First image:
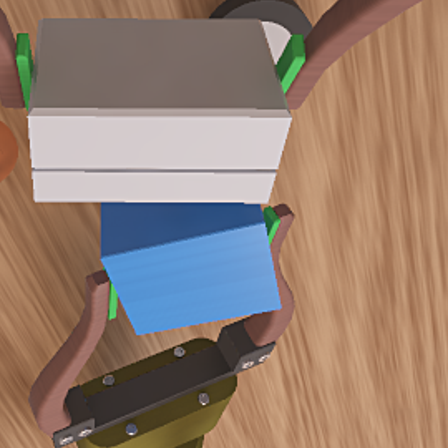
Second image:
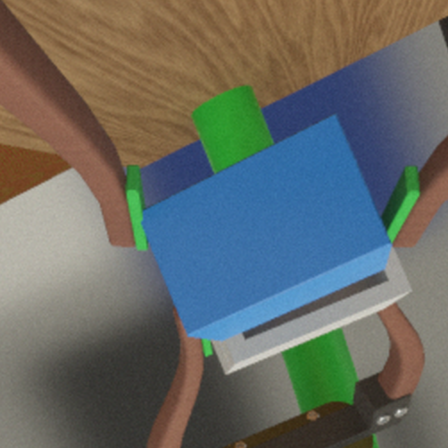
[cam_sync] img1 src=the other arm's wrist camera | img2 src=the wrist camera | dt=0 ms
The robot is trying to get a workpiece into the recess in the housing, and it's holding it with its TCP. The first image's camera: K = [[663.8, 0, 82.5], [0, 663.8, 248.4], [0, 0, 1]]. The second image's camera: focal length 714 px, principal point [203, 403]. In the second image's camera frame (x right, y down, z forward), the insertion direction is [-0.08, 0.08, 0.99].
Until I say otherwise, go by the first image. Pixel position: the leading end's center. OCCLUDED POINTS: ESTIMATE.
[175, 204]
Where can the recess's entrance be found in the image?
[146, 149]
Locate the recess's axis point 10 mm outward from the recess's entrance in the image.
[144, 180]
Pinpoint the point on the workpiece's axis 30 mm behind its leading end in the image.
[198, 275]
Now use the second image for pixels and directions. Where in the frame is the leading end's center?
[280, 255]
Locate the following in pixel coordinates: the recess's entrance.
[297, 263]
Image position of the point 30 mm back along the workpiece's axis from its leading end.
[263, 232]
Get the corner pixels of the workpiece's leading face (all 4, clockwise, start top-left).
[181, 242], [341, 164], [385, 268], [222, 341]
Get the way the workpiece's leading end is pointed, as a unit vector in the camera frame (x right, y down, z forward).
[0.21, -0.06, 0.98]
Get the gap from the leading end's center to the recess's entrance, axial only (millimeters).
18.2 mm
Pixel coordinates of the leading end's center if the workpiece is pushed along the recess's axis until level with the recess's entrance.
[267, 275]
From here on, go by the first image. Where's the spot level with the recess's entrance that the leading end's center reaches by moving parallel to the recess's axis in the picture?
[183, 149]
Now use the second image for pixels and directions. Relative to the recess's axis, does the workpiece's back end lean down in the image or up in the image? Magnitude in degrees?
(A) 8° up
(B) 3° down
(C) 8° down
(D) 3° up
C
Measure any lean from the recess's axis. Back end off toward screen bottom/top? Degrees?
Toward screen bottom, 8°
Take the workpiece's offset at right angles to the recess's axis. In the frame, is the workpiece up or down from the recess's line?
It's down from the line in the frame.
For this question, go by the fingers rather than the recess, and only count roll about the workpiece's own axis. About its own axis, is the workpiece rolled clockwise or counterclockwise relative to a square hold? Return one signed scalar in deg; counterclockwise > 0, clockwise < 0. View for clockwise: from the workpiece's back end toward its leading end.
23
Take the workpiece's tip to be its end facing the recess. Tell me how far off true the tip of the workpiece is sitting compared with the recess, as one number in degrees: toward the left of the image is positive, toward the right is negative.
-17°
